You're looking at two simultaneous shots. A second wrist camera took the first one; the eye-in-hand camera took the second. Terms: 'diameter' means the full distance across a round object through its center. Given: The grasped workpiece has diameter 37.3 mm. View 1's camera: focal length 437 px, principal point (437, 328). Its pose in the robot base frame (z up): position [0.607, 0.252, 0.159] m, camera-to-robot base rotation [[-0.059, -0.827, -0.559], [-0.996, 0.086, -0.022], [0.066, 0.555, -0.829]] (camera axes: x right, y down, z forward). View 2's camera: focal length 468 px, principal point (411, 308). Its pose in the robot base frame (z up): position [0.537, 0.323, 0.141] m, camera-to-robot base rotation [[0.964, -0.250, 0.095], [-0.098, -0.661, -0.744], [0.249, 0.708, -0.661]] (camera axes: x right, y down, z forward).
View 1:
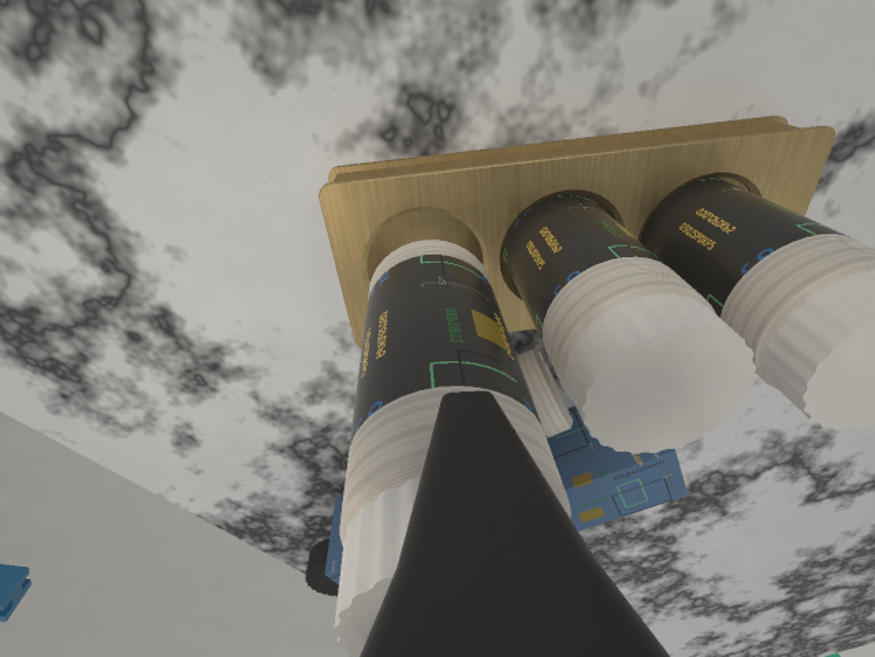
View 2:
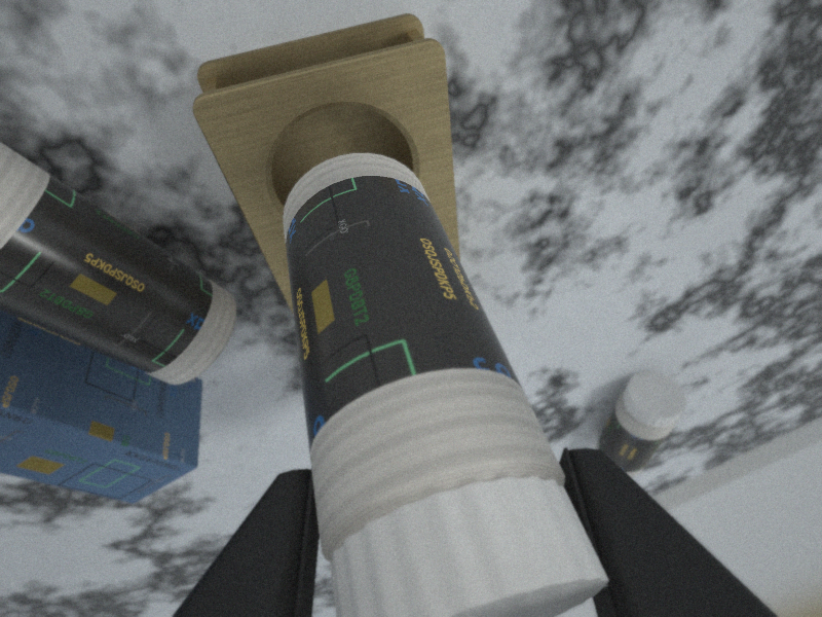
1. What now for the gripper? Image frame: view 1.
It's lined up and straight, so push it straight in.

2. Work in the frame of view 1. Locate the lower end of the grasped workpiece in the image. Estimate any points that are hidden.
(429, 293)

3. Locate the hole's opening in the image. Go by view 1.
(425, 269)

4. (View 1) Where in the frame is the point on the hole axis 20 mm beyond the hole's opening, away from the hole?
(428, 298)

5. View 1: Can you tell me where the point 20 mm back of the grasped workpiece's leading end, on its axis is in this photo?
(433, 329)

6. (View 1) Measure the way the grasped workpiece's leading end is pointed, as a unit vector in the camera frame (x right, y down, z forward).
[-0.07, -0.55, 0.83]

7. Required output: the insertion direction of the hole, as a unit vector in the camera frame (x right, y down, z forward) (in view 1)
[-0.07, -0.56, 0.83]

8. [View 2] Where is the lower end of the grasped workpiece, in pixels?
(356, 215)

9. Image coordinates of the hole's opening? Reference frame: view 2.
(345, 179)

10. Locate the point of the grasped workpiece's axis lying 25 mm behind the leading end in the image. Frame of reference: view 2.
(375, 280)

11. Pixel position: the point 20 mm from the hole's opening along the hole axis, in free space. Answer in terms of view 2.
(358, 220)

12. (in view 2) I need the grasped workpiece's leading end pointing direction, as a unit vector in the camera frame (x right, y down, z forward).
[-0.25, -0.71, 0.66]

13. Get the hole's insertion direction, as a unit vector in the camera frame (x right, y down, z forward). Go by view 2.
[-0.25, -0.71, 0.66]

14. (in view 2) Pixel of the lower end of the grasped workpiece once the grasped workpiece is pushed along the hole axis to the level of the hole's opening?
(346, 180)

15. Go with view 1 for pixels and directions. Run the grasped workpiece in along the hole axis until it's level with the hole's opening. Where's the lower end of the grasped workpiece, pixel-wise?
(427, 269)
